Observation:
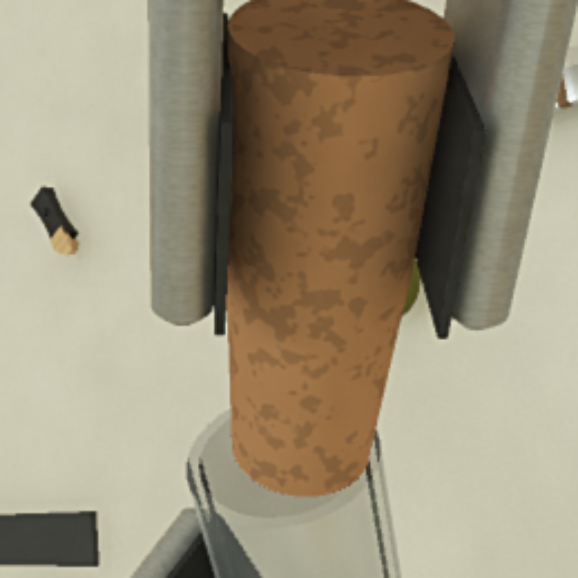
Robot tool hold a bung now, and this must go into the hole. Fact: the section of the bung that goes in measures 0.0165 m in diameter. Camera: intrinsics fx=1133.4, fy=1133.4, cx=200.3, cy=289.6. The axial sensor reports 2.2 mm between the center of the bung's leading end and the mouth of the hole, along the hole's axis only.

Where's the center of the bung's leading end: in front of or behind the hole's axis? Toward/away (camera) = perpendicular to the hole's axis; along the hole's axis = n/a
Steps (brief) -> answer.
Tip at (300, 446), hole at (281, 454)
Gap along the axis ≈ 2.2 mm
Pushed straight in, it lands at (303, 462)
Its miss has a component of 12.5 px toward the viewer
Scale that way ≈ 6.71 px/mm
Offset = 12.5 / 6.71 = 1.9 mm
So: In front
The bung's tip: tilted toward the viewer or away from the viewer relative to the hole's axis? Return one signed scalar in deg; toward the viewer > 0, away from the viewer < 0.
-2
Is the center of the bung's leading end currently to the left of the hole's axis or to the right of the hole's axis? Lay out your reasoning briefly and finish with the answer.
Tip at (300, 446), hole at (281, 454)
Gap along the axis ≈ 2.2 mm
Pushed straight in, it lands at (303, 462)
Its miss has a component of 19.7 px to the right
Scale that way ≈ 9.79 px/mm
Offset = 19.7 / 9.79 = 2.0 mm
So: Right
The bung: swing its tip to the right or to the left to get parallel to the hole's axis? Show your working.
Tip at (300, 446)
30 mm back along its center line: (325, 188)
If it were straight, that would be at (246, 190)
The difference has a component of 77.4 px to the right
At about 11.73 px/mm, that's 77.4 / 11.73 = 6.6 mm
Its tail end leans asin(6.6 / 30) = 13° that way, so its tip points to the left
So: Right
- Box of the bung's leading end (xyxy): [232, 401, 369, 496]
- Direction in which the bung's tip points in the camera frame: [-0.02, 0.81, 0.58]
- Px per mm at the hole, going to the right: 9.7
